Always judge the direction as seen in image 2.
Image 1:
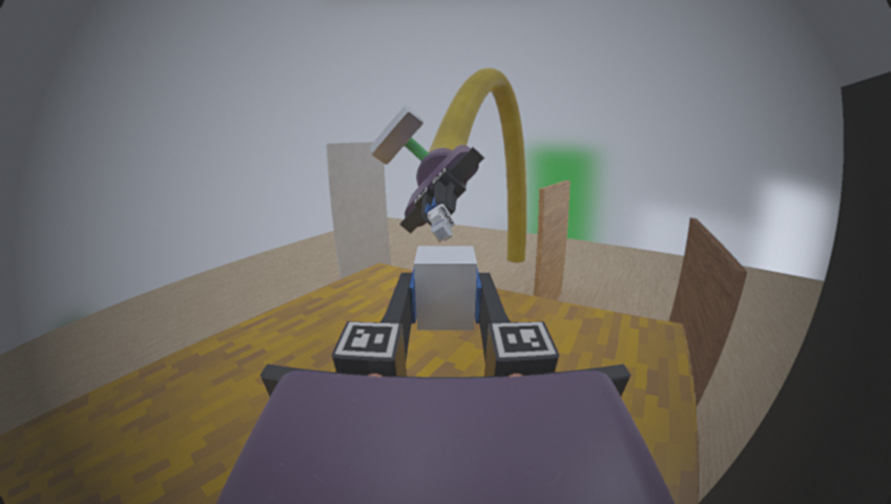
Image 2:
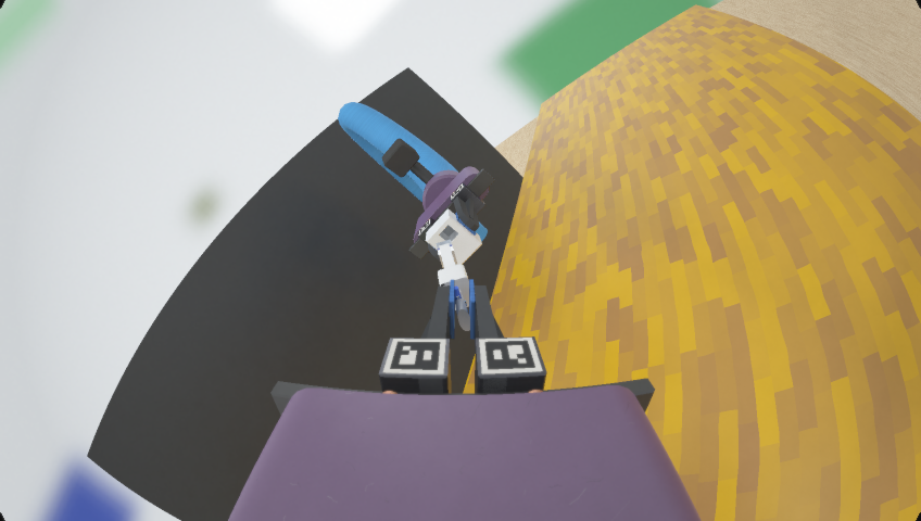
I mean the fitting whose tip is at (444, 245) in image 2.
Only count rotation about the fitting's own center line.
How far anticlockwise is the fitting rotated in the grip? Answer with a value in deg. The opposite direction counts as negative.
+13.3
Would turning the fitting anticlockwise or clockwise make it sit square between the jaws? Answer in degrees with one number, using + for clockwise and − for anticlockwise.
+13.3
